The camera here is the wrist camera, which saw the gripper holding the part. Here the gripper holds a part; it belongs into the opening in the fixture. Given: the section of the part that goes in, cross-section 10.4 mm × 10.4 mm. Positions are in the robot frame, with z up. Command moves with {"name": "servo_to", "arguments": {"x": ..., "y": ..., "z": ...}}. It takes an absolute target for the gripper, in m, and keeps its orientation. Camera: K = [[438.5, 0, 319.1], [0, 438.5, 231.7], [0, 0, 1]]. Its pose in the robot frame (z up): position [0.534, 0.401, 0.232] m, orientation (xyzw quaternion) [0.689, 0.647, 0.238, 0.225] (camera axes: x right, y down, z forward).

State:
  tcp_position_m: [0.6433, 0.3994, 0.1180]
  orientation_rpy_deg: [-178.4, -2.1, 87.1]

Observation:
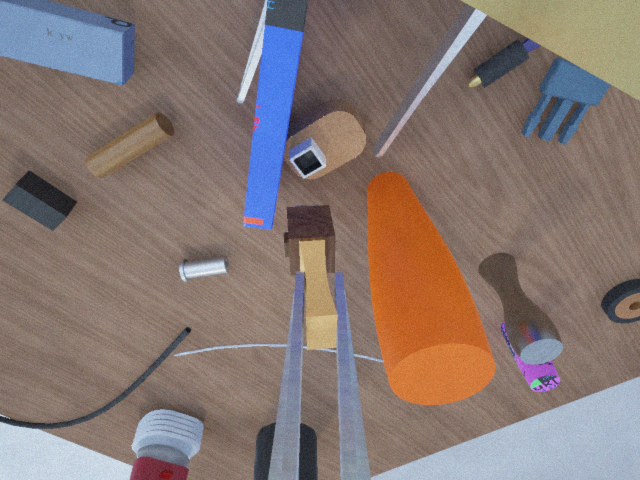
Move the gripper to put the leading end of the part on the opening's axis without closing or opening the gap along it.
{"name": "servo_to", "arguments": {"x": 0.6449, "y": 0.4003, "z": 0.1180}}

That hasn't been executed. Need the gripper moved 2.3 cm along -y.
{"name": "servo_to", "arguments": {"x": 0.6433, "y": 0.3764, "z": 0.1180}}
